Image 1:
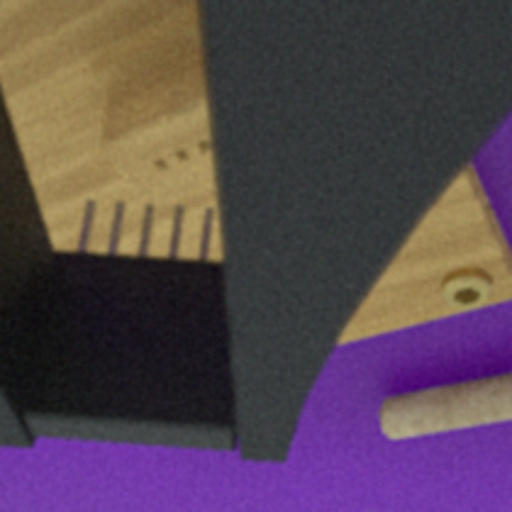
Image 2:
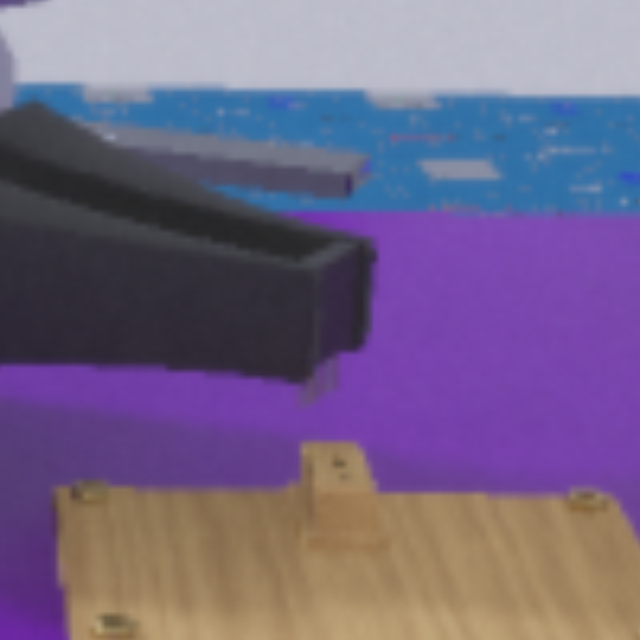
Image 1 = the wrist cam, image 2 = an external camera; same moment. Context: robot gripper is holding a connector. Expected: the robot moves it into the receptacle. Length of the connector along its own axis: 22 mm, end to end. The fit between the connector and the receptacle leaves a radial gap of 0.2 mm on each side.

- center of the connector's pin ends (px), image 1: (165,207)
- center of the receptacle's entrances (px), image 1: (215,142)
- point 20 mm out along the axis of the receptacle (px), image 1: (193,325)
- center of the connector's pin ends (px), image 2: (317,398)
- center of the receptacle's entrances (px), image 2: (338,463)
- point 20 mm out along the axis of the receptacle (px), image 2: (347,333)
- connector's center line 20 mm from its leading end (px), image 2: (325,267)
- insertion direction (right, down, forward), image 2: [-0.07, 0.98, 0.17]
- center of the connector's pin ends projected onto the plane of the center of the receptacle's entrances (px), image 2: (312,466)
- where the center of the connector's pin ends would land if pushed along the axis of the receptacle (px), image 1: (178,115)

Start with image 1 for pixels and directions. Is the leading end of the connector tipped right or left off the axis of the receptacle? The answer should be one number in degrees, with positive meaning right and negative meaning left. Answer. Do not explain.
0.4

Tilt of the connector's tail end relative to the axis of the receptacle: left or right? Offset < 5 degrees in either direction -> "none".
none

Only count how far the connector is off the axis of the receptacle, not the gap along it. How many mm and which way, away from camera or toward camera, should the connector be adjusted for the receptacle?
2.2 mm away from the camera.

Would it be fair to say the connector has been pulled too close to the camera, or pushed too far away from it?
pulled

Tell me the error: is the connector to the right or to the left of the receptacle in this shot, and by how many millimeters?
To the left, 3.6 millimeters

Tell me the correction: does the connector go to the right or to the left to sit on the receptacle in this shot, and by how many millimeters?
To the right, 3.6 millimeters

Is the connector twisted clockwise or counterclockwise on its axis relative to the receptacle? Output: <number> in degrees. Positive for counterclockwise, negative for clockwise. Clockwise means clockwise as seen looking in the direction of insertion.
-29.7

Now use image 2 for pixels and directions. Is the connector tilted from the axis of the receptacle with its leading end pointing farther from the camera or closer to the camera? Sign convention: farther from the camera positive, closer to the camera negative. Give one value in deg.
0.6

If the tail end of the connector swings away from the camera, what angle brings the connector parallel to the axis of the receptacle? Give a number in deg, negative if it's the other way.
0.6
